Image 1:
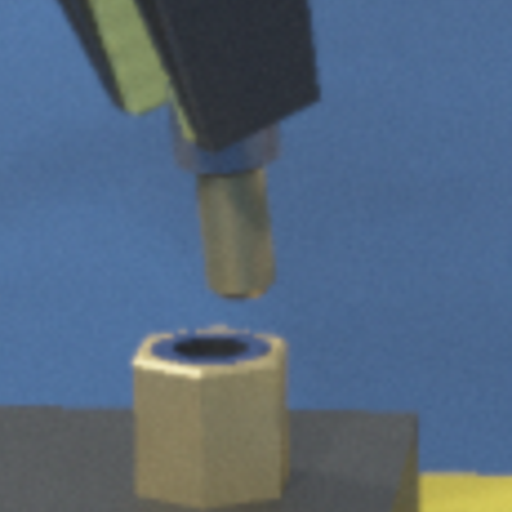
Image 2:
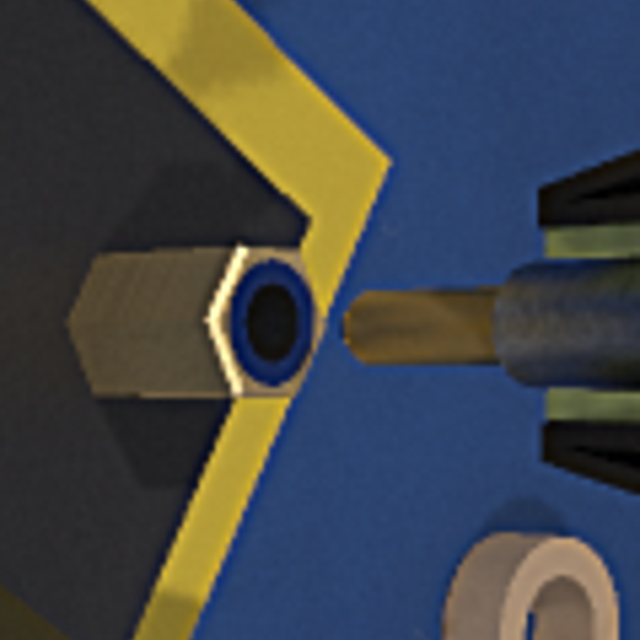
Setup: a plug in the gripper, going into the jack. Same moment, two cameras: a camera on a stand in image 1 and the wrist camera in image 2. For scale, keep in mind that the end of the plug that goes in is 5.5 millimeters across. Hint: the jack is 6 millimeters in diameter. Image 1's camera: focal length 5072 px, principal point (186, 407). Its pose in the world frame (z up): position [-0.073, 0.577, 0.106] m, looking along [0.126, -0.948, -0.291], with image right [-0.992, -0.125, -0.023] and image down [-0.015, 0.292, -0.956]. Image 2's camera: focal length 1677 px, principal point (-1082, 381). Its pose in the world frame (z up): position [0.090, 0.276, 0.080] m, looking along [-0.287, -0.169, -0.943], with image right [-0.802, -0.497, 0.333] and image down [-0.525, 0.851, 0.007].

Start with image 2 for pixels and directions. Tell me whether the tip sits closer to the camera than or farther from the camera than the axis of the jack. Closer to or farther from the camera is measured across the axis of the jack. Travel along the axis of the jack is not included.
farther
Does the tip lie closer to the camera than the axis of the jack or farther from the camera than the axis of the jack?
farther
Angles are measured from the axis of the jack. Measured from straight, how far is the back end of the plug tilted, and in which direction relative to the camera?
5.3°, toward the camera
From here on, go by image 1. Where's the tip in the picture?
(243, 292)
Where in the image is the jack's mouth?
(210, 348)
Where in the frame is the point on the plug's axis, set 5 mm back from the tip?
(236, 231)
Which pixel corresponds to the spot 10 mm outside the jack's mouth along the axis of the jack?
(207, 224)
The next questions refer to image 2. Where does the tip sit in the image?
(361, 328)
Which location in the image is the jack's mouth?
(272, 322)
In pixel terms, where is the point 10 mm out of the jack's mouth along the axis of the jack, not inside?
(429, 319)
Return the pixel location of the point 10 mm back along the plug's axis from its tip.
(521, 325)
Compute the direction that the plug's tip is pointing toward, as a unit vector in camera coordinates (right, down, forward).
[-0.24, -0.01, 0.97]
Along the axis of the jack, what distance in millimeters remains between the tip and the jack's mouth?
4.3 mm
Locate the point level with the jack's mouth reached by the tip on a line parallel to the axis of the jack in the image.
(295, 329)
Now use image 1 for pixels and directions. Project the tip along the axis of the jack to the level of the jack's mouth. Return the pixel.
(244, 345)
